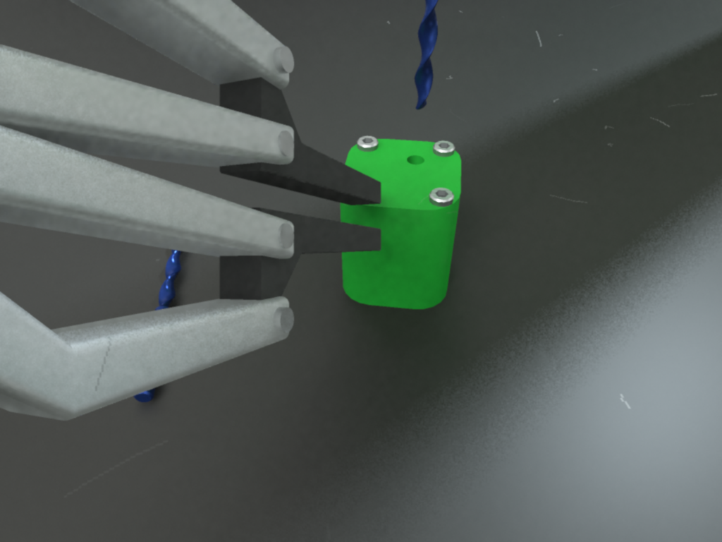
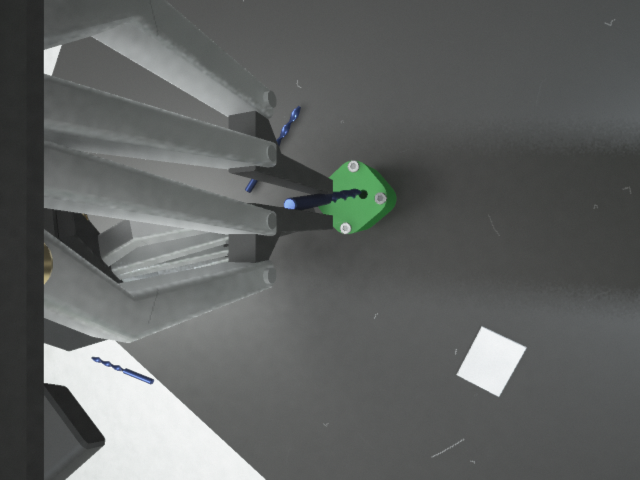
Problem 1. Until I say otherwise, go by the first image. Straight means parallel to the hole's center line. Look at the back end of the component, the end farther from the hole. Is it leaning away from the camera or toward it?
Toward it

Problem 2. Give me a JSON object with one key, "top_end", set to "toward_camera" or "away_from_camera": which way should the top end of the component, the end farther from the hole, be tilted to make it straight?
{"top_end": "away_from_camera"}

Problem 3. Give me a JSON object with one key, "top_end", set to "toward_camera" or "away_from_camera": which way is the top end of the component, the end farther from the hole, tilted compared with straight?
{"top_end": "toward_camera"}
